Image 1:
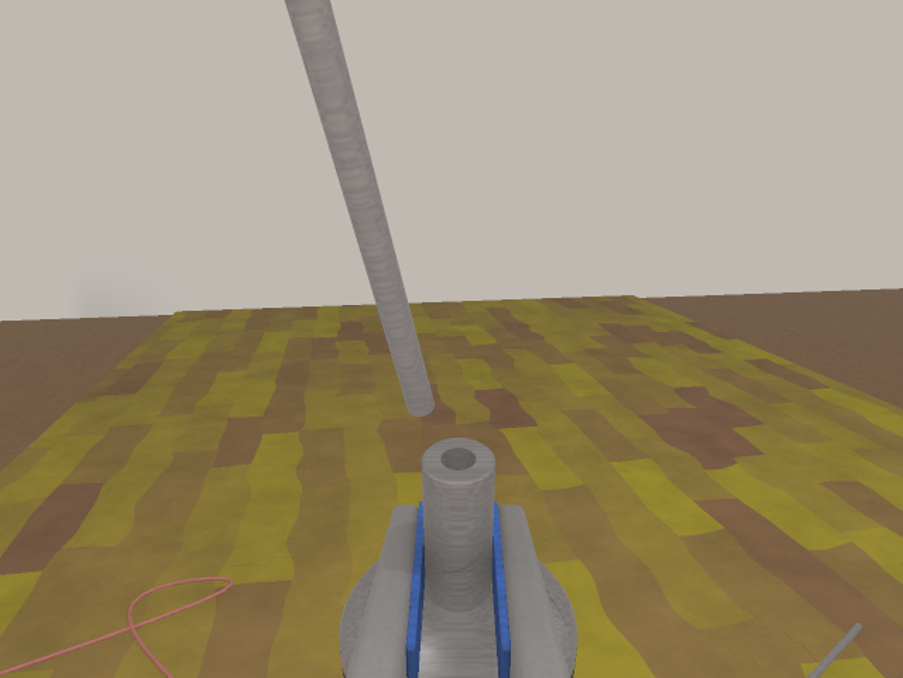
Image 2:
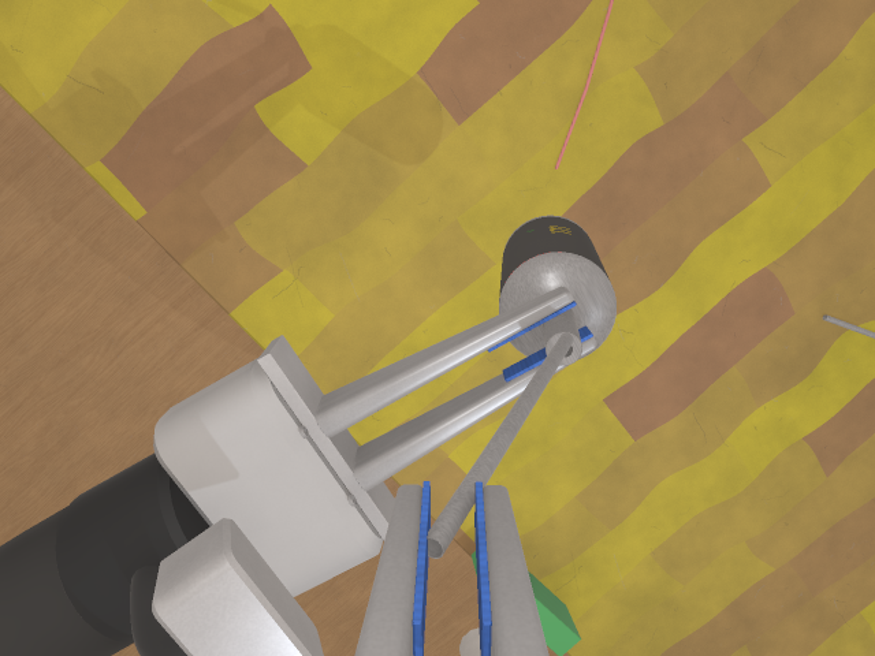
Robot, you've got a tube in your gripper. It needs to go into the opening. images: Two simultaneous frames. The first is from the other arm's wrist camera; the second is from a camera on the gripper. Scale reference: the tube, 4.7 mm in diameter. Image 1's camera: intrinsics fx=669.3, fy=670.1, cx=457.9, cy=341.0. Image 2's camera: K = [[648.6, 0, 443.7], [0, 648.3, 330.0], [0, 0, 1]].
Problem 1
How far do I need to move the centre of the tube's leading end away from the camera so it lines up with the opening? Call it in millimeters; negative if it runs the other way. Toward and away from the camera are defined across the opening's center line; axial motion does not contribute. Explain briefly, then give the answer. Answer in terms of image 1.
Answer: Image 1: leading end at (421, 406), opening at (458, 458)
Image 2: leading end at (566, 339), opening at (564, 349)
Let g be the gap along the axis, d the offset away from image 1's camera, and s the offset to the right in image 1
s ≈ -6.3 mm
In image 1 it looks 8.8 mm out along the axis: 0.78 g + 0.62 d + 0.02 s = 8.8
In image 2 it looks 1.5 mm across the axis (right is positive): 0.94 d + 0.33 s = 1.5
Solving: g = 8.4 mm, d = 3.8 mm
Answer: -3.8

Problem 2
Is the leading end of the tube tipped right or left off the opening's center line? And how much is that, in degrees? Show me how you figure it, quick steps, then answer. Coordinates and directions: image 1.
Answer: Leading end at (421, 406)
50 mm back along its center line: (345, 136)
If it were straight, that would be at (411, 101)
The difference has a component of 60.0 px left
At about 7.77 px/mm, that's 60.0 / 7.77 = 7.7 mm
Its tail end leans asin(7.7 / 50) = 9° that way, so its leading end points right
Answer: right, 9°

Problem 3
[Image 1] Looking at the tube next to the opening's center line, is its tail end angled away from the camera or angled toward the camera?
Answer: toward

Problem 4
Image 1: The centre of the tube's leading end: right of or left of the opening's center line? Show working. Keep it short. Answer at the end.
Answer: Leading end at (421, 406), opening at (458, 458)
Gap along the axis ≈ 8.5 mm
Pushed straight in, it lands at (422, 446)
Its miss has a component of 35.8 px left
Scale that way ≈ 5.68 px/mm
Offset = 35.8 / 5.68 = 6.3 mm
Answer: left
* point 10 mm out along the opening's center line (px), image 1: (458, 411)
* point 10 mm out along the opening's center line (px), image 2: (566, 361)
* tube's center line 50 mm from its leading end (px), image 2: (526, 402)
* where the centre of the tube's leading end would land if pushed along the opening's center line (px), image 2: (565, 330)
